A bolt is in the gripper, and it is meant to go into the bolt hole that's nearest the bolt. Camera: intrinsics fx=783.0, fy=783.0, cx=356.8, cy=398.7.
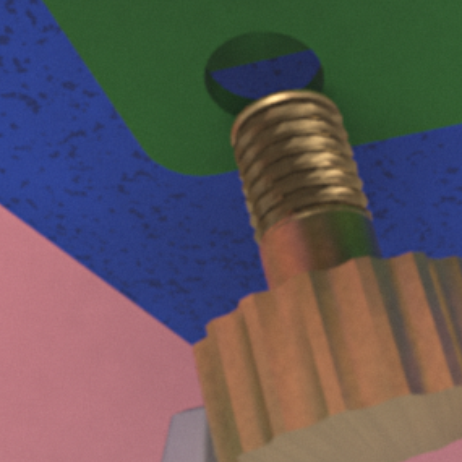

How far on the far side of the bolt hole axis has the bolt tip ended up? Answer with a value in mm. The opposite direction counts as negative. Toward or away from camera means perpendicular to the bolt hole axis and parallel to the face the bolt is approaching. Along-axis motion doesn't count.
4

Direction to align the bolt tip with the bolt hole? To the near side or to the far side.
Near side

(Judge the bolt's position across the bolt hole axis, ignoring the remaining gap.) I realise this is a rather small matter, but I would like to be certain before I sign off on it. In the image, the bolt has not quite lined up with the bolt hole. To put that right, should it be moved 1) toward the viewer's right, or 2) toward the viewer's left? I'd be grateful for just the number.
2

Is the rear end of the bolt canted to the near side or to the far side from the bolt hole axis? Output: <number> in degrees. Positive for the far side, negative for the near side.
6

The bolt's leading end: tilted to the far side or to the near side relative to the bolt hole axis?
Near side

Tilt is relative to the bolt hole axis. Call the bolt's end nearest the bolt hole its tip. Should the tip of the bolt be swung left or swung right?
It should be swung right.

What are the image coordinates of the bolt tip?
(284, 124)

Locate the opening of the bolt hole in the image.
(264, 80)

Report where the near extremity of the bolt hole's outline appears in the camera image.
(260, 31)

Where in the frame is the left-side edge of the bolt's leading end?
(233, 134)

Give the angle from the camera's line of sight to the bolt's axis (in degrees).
55 deg

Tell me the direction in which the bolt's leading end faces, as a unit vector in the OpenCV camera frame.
[-0.26, -0.93, 0.26]

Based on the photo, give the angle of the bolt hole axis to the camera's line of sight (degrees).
45 deg

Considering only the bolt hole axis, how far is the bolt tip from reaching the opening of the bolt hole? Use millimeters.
4 mm

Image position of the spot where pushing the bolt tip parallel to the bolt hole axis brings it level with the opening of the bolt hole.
(282, 102)

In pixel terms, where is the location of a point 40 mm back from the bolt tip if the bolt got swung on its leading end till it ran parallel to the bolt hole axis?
(303, 387)
